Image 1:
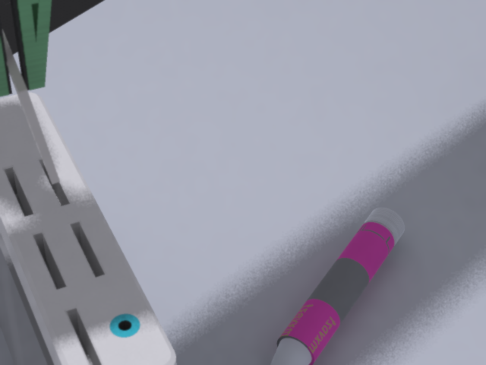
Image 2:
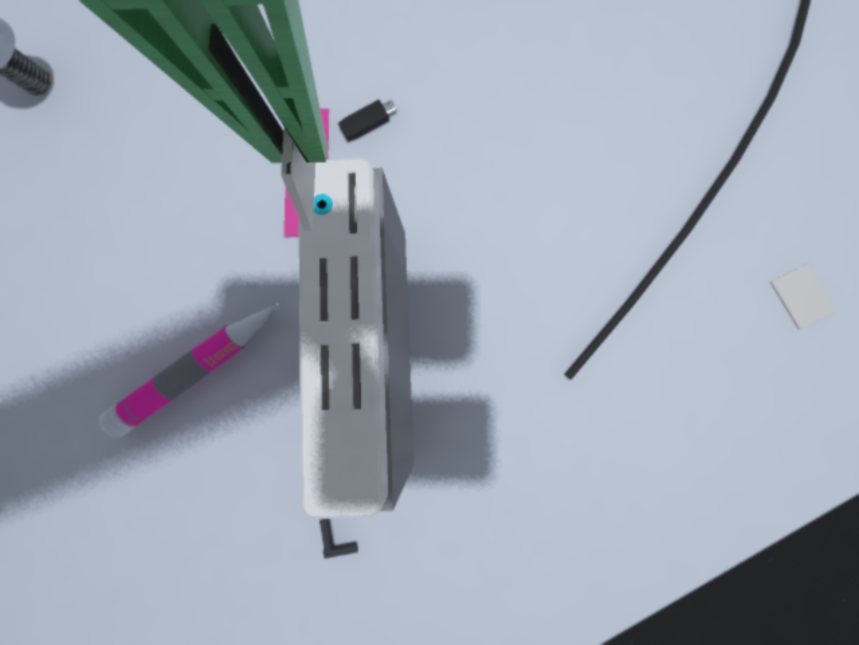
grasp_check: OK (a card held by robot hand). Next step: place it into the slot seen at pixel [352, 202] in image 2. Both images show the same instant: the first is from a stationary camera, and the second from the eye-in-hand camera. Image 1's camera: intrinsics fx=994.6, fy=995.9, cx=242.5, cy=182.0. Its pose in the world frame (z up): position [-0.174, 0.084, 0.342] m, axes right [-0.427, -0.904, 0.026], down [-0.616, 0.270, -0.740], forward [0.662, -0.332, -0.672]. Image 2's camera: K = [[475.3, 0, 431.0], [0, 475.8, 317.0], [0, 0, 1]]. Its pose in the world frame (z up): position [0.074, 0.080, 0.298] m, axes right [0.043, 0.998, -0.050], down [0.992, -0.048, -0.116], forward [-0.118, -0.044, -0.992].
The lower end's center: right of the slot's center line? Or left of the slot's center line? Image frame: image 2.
Right
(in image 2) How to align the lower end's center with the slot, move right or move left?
Left
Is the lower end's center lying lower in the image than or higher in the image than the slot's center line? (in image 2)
Lower
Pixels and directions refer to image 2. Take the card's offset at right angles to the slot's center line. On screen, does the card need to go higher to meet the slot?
Yes
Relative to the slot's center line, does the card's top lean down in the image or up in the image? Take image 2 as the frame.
Up
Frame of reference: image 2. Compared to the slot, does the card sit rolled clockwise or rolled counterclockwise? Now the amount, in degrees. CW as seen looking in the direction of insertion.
Clockwise, 3°
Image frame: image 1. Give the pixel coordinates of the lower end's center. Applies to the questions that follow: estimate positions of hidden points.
[43, 152]
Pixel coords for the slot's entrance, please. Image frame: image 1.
[84, 339]
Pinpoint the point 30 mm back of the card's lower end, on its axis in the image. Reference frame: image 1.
[12, 65]
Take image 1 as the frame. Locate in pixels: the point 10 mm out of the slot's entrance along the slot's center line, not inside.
[81, 316]
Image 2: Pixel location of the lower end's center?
[310, 189]
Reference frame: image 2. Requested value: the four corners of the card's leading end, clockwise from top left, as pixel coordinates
[308, 148], [316, 149], [312, 231], [304, 231]
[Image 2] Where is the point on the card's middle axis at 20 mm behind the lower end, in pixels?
[298, 151]
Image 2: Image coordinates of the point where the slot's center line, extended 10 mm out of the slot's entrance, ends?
[346, 193]
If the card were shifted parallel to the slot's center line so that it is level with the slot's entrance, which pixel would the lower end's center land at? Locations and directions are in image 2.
[354, 244]
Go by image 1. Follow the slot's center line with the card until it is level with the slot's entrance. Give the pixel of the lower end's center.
[64, 297]
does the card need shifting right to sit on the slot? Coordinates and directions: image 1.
yes
